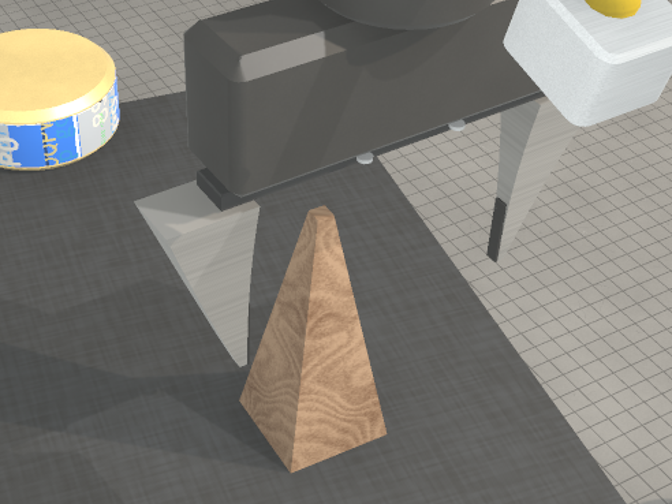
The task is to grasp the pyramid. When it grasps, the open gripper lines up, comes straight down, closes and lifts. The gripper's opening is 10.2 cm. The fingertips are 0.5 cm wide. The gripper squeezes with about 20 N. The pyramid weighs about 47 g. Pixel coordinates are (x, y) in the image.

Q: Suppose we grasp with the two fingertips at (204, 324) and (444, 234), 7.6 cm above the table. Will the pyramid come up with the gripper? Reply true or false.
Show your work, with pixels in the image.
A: Way in: clear.
The fingers overlap it by 2.9 cm from their tips.
Width at the pads: 1.6 cm
Once gripped, the pads press on it about 10° from head-on.
Weight: about 47 g
Center of mass: (314, 363), 0.4 cm horizontally from the middle of where it's gripped
The pads can hold that.
Answer: true
